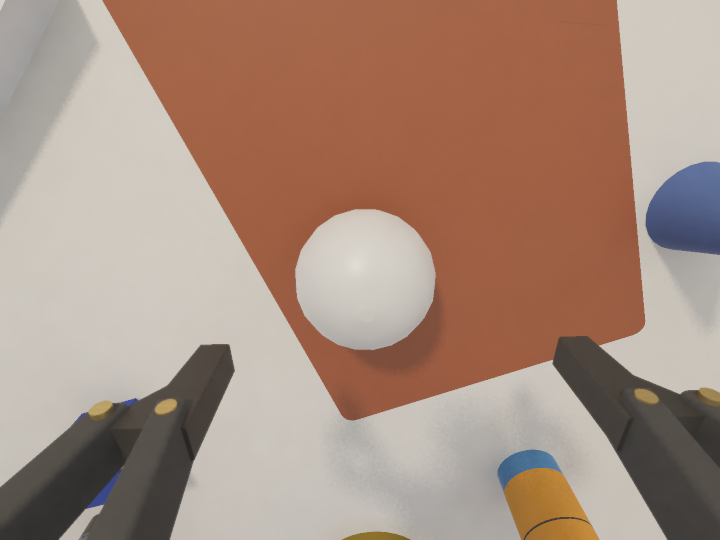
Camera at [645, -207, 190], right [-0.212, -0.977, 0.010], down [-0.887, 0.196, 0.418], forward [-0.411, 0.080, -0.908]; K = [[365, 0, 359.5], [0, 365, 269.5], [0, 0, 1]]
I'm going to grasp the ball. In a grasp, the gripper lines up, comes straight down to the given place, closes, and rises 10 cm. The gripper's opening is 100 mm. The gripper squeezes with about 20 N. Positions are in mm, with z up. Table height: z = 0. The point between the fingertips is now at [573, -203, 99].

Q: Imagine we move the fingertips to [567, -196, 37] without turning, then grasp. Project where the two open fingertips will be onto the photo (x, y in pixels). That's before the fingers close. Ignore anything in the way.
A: [263, 287] and [475, 283]

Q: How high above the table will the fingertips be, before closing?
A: 37 mm

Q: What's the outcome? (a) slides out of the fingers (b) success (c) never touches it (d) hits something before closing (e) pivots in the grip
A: b
